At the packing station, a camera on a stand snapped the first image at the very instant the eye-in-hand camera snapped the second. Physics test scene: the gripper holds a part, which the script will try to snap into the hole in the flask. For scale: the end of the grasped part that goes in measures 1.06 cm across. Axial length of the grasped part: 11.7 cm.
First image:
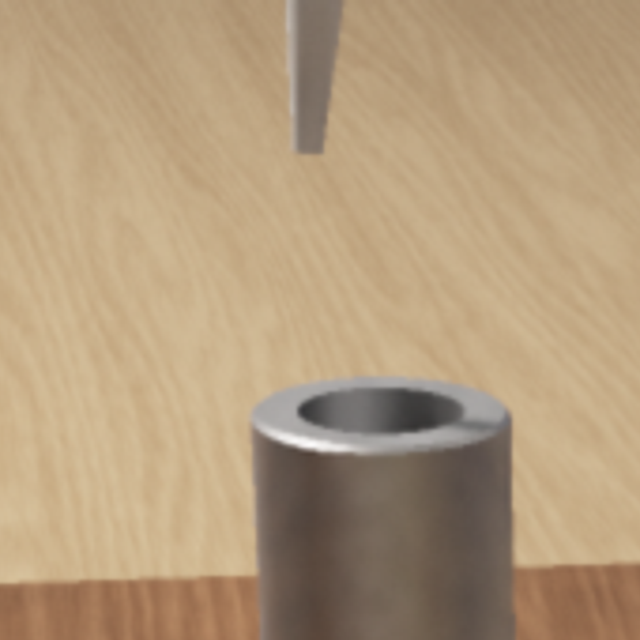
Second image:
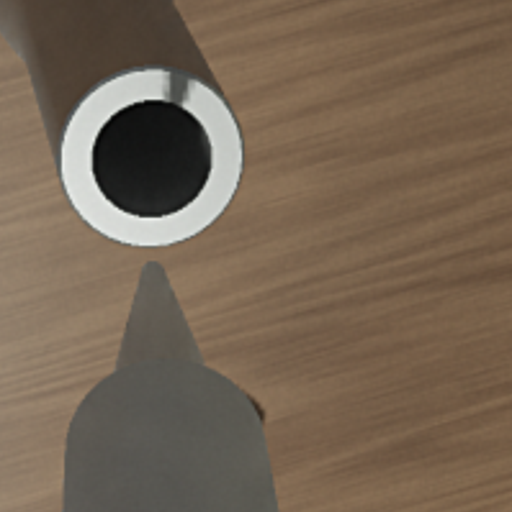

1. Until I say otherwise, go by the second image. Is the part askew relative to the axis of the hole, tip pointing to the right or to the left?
Right

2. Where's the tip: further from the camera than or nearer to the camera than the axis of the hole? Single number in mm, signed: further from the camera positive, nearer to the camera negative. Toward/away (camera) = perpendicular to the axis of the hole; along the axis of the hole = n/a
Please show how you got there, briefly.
The second image: tip at [152, 271], hole at [152, 159]
The first image: tip at [307, 152], hole at [381, 410]
Let g be the gap along the axis, d the offset away from the second image's camera, and s the offset to the right in the second image
s ≈ -3.8 mm
In the second image it looks 9.6 mm out along the axis: 0.31 g + 0.95 d + 0.02 s = 9.6
In the first image it looks 18.6 mm out along the axis: 0.96 g - 0.04 d - 0.28 s = 18.6
Solving: g = 18.4 mm, d = 4.2 mm
=> 4.2

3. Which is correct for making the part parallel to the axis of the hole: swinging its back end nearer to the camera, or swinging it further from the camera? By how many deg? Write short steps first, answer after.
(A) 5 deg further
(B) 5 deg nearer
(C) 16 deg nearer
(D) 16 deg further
If it were straight, the part would be seen about 21° from end-on
It's seen about 16° from end-on
Its back end leans 21 - 16 = 5° nearer to the camera, so its tip points further from the camera
=> A

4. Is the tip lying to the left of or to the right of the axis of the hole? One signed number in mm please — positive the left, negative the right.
3.8
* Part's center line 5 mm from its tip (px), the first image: [310, 82]
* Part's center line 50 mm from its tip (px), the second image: [166, 461]
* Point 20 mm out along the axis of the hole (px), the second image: [178, 223]
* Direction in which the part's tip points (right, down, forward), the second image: [-0.07, -0.40, 0.92]
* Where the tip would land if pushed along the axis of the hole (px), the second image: [130, 209]
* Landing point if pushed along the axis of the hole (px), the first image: [317, 398]

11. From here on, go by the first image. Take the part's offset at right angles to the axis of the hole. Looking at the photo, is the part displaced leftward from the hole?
Yes

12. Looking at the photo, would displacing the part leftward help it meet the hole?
No
